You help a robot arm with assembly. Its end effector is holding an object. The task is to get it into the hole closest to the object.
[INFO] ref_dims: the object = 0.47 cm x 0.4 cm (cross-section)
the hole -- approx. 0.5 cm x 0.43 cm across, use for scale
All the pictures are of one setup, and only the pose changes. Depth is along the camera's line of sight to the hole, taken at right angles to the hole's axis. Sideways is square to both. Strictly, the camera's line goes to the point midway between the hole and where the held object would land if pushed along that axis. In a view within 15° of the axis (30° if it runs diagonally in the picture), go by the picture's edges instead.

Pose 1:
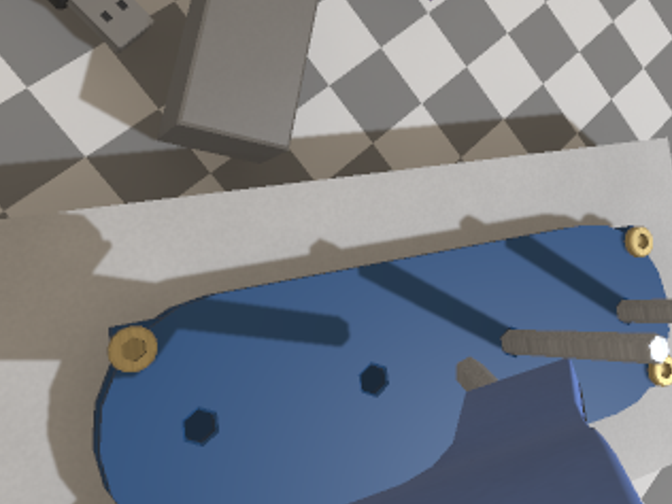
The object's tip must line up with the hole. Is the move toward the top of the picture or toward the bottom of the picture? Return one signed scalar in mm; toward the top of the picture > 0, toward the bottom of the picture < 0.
-3.2
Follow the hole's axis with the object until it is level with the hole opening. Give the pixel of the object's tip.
(415, 365)

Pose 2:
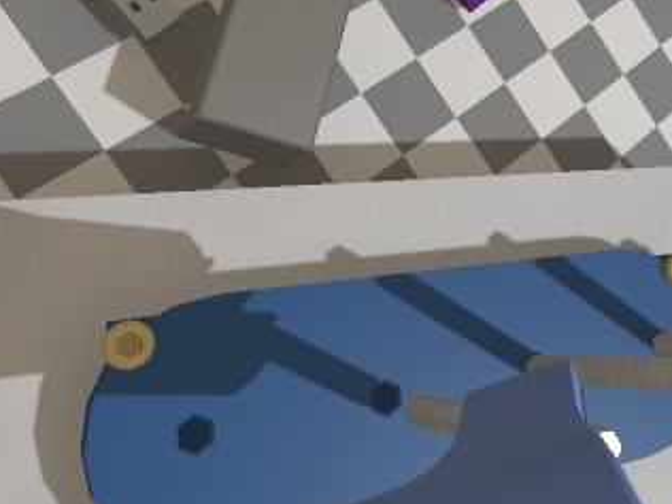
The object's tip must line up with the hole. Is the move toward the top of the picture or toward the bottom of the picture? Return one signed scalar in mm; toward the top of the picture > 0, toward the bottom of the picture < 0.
1.0
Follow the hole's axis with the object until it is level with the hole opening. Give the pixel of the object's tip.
(400, 407)

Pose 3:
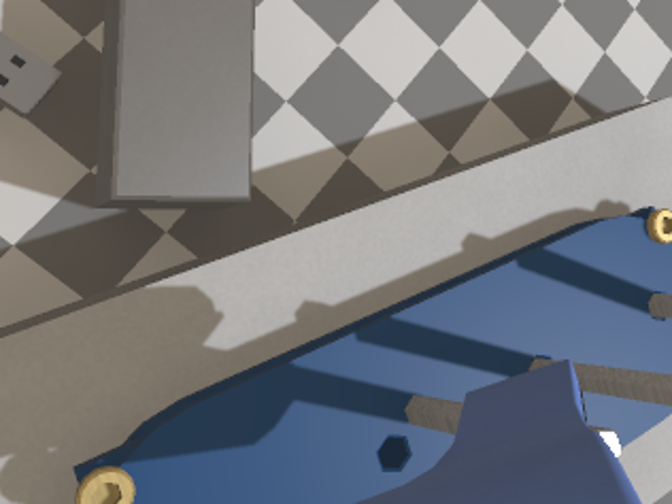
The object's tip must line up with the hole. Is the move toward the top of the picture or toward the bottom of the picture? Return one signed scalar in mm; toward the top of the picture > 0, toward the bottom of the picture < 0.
-6.8
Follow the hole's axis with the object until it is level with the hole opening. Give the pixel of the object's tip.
(417, 409)

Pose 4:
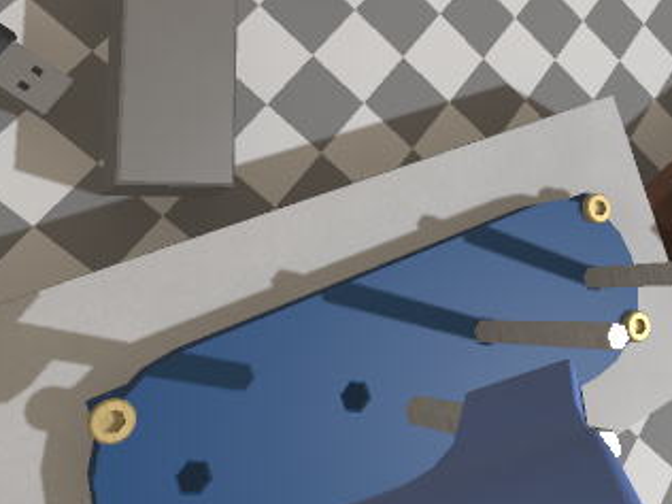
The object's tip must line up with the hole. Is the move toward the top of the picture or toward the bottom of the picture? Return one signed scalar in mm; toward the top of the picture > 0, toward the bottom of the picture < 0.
0.0
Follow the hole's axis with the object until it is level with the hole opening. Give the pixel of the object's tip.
(355, 396)

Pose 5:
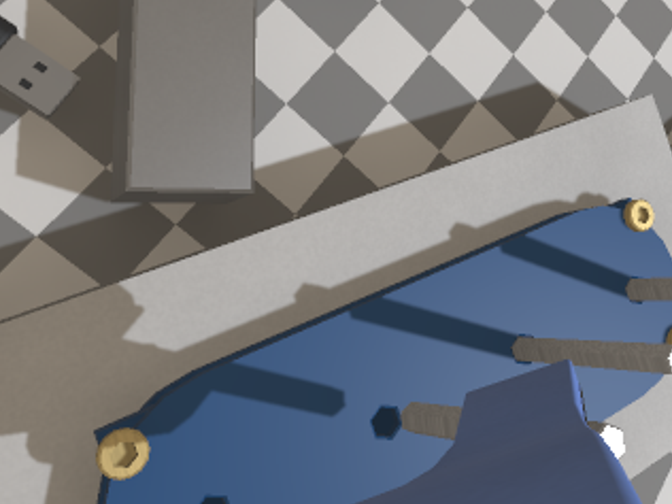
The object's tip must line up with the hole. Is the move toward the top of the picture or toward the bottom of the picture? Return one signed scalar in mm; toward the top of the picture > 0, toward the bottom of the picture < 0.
-1.6
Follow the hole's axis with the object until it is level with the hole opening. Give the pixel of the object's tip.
(383, 410)
